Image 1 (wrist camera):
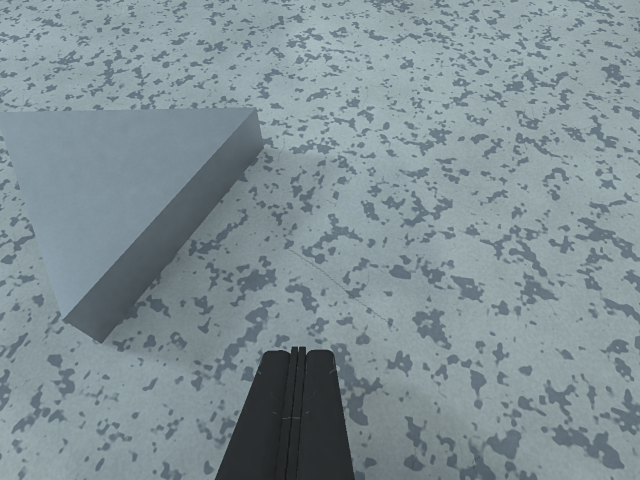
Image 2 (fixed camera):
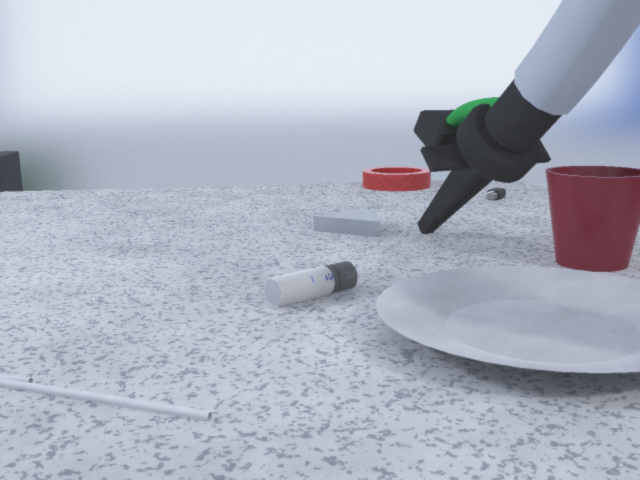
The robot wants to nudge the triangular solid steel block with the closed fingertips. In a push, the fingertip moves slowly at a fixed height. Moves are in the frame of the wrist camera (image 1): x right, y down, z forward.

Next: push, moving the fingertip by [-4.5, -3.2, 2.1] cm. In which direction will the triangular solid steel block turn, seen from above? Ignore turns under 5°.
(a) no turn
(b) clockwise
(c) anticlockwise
b

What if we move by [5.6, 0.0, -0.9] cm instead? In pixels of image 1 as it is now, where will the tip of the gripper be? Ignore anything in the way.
[591, 389]

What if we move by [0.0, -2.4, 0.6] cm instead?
[301, 262]

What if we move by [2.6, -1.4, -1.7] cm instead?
[450, 325]
